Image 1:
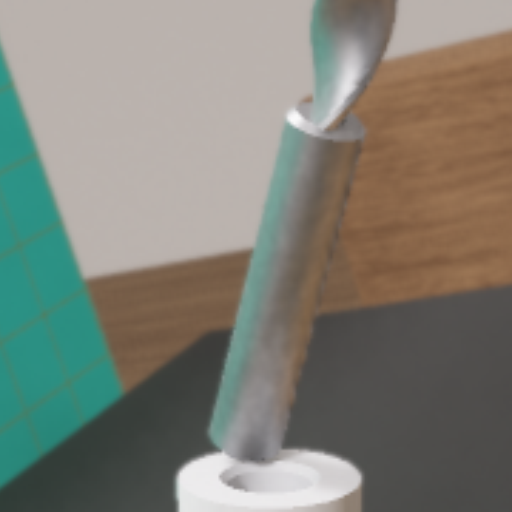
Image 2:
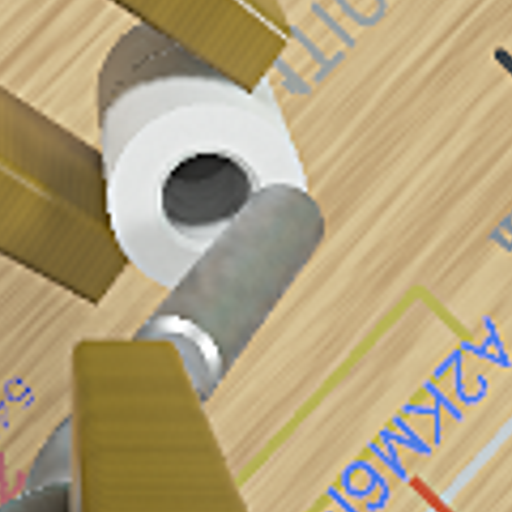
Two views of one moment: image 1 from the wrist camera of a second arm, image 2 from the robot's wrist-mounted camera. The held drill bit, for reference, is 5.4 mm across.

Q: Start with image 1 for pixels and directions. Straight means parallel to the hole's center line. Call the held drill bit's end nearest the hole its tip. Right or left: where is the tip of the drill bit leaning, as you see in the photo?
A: left
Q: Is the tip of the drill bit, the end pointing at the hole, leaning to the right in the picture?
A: No
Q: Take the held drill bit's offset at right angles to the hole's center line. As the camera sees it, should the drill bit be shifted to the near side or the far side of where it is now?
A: the near side
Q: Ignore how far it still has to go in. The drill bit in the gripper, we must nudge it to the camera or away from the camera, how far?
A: To the camera, 4.8 mm.
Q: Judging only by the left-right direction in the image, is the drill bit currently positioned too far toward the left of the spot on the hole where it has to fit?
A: Yes
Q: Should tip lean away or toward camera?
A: toward
